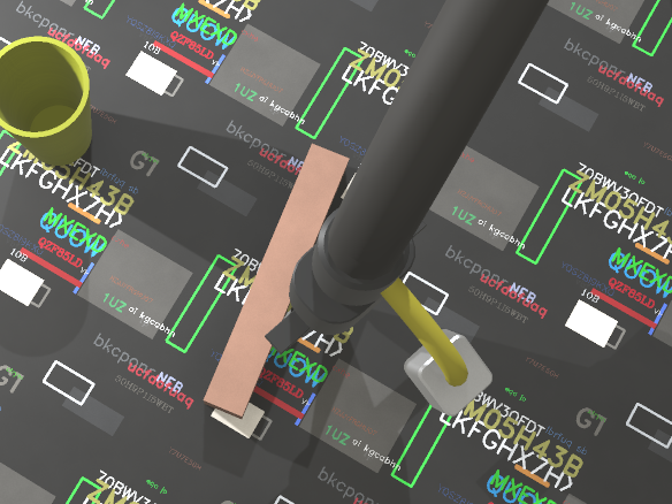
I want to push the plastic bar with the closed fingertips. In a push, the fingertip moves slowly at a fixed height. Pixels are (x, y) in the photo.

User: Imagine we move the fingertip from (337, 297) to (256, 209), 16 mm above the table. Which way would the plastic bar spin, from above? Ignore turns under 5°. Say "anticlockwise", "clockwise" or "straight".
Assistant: anticlockwise
